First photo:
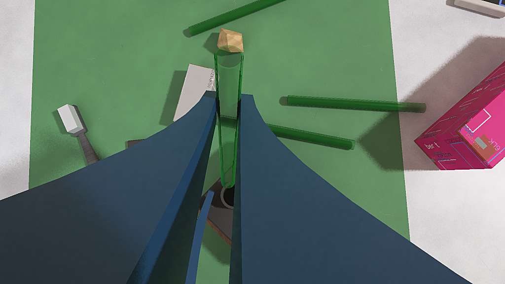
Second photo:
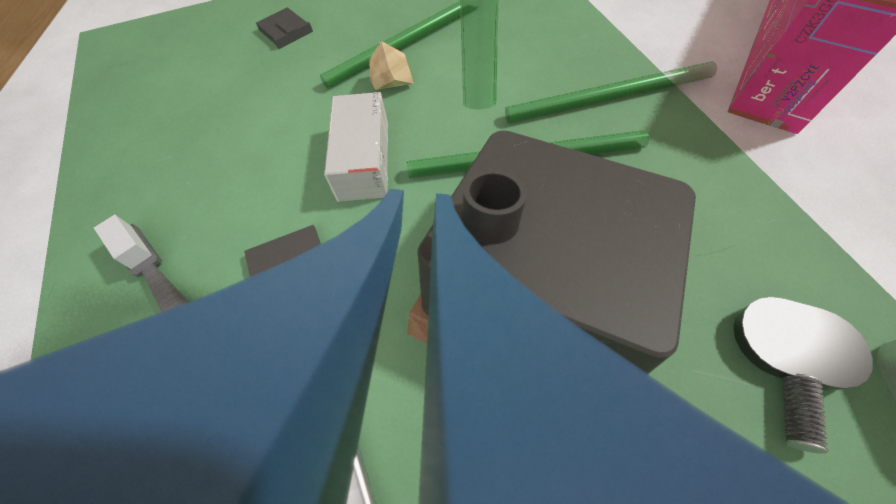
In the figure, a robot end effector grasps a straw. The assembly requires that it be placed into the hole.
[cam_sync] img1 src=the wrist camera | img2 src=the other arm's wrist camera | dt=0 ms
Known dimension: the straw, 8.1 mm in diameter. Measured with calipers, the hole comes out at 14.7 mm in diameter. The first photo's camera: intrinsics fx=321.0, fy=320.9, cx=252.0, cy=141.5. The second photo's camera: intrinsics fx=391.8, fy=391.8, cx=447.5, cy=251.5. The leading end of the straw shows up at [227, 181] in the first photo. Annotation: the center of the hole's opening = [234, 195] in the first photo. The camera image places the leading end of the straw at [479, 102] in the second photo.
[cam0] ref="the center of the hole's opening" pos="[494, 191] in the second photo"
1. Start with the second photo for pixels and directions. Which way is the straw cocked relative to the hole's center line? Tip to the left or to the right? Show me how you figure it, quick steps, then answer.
Tip at [479, 102]
10 mm back along its center line: [479, 59]
If it were straight, that would be at [483, 62]
The difference has a component of 4.4 px to the left
At about 4.43 px/mm, that's 4.4 / 4.43 = 1.0 mm
Its tail end leans asin(1.0 / 10) = 6° that way, so its tip points to the right
=> Right
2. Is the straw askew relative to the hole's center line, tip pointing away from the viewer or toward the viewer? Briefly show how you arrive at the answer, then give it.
If it were straight, the straw would be seen about 58° from end-on
It's seen about 69° from end-on
Its tail end leans 69 - 58 = 11° away from the viewer, so its tip points toward the viewer
=> Toward
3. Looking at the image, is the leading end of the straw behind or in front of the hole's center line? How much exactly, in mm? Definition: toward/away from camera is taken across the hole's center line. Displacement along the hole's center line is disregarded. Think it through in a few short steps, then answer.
Tip at [479, 102], hole at [494, 191]
Gap along the axis ≈ 25.0 mm
Pushed straight in, it lands at [472, 179]
Its miss has a component of 9.2 px away from the viewer
Scale that way ≈ 2.39 px/mm
Offset = 9.2 / 2.39 = 3.8 mm
=> 3.8 mm behind
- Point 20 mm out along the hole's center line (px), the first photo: [235, 193]
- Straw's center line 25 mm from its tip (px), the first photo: [228, 167]
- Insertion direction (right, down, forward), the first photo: [-0.08, 0.21, 0.97]
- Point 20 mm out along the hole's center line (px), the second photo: [504, 132]
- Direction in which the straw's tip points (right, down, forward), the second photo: [0.06, 0.74, 0.67]
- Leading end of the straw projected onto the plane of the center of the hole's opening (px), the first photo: [227, 185]
